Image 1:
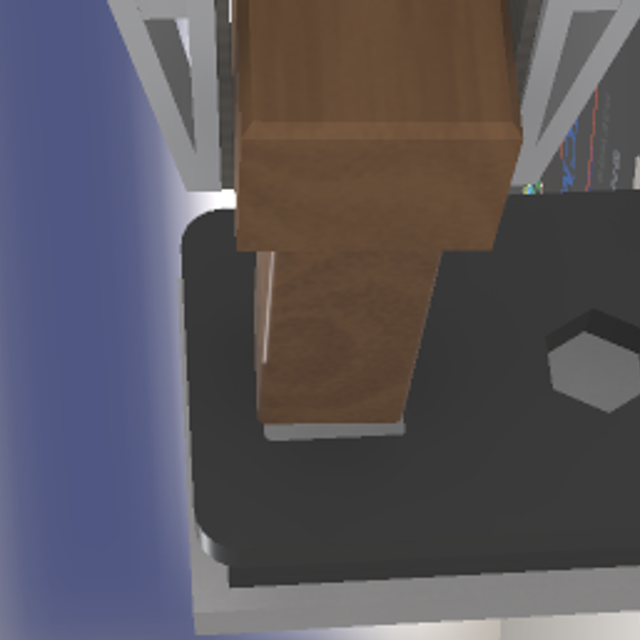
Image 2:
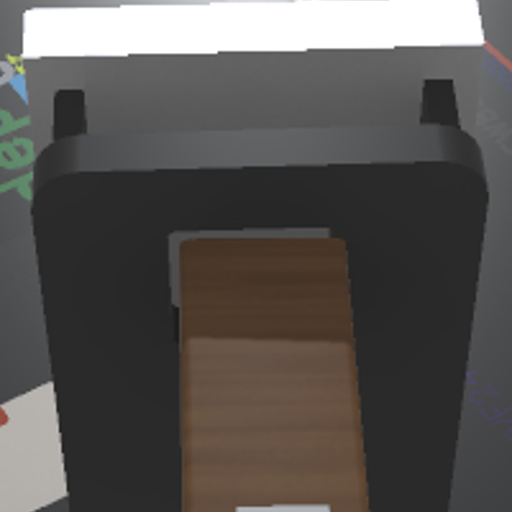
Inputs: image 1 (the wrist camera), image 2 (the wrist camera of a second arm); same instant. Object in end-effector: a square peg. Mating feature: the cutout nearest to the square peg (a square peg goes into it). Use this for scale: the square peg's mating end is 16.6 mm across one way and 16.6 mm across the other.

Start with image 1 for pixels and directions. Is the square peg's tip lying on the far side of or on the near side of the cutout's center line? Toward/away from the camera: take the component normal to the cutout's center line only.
Far side
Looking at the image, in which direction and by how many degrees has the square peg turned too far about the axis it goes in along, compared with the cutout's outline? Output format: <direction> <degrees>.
clockwise 2
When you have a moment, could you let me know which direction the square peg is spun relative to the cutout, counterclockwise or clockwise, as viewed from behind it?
Clockwise
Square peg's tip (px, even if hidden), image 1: (326, 364)
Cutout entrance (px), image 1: (332, 373)
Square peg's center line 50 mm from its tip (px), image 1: (367, 79)
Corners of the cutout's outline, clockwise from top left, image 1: (256, 314), (397, 307), (411, 433), (264, 441)
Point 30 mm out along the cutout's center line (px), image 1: (344, 222)
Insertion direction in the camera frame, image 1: [-0.01, 0.37, 0.93]
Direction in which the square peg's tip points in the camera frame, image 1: [-0.04, 0.37, 0.93]
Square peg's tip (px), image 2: (259, 285)
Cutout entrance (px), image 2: (250, 287)
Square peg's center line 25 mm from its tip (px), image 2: (269, 482)
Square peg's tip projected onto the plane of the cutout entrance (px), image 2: (259, 282)
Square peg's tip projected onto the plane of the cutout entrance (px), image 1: (326, 366)
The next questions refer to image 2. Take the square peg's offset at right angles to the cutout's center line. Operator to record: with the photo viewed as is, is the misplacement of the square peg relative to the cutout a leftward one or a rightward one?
Rightward
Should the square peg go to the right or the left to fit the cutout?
It should go to the left.
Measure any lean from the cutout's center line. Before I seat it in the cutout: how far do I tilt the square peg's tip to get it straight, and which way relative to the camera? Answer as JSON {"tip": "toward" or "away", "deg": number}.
{"tip": "away", "deg": 2}
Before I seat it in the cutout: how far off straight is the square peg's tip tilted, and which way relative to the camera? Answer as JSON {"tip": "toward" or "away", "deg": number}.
{"tip": "toward", "deg": 2}
